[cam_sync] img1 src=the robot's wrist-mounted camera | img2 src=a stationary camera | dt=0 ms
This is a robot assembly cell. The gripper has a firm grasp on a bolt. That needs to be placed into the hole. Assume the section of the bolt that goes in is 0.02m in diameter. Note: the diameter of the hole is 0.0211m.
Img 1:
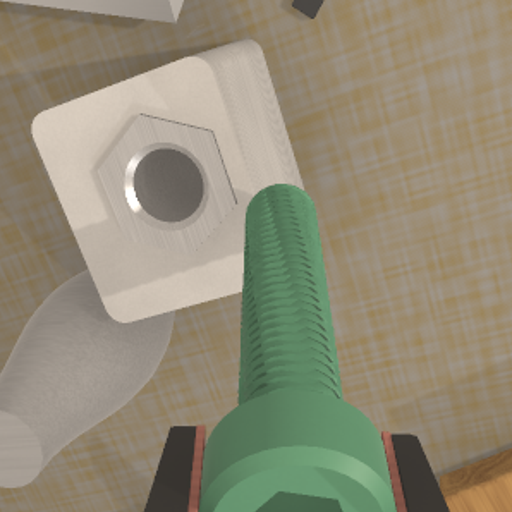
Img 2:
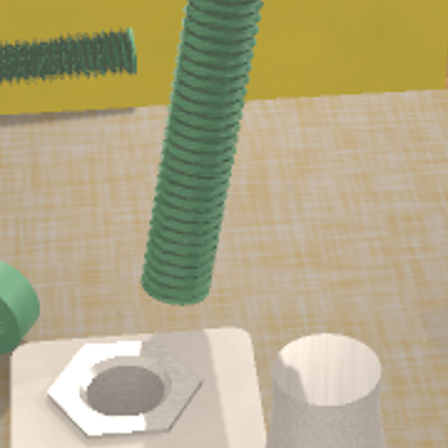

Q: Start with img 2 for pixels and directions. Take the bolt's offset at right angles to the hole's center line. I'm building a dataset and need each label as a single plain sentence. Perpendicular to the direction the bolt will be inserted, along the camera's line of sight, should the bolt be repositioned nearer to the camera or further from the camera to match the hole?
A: It should be repositioned nearer to the camera.
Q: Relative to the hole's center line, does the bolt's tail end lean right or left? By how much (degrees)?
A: right, 11.4 deg
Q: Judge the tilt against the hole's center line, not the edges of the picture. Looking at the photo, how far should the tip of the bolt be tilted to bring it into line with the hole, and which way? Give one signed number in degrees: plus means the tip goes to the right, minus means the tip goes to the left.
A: 11.4°
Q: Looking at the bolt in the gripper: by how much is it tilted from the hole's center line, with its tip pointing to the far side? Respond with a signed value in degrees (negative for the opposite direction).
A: -6.7
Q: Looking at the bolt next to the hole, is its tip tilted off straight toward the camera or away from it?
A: Its tip is tilted off toward the camera.
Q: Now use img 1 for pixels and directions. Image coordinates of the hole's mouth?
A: [166, 187]
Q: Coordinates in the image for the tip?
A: [280, 216]
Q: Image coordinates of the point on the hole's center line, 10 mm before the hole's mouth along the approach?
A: [156, 195]
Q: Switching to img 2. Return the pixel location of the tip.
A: [174, 288]
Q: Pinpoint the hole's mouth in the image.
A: [125, 385]
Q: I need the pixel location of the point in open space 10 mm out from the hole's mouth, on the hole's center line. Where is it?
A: [122, 357]
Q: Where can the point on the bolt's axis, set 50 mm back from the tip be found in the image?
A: [202, 129]
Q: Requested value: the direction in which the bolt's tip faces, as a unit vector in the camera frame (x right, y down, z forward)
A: [-0.22, 0.81, 0.55]
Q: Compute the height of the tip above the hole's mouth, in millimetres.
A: 8 mm
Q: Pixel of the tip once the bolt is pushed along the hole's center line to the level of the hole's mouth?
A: [175, 308]
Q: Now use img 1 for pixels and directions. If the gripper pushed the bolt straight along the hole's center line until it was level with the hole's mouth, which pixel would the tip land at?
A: [284, 210]
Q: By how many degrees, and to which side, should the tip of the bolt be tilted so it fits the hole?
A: 9.8° to the right
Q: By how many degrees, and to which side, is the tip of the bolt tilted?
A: 9.8° to the left
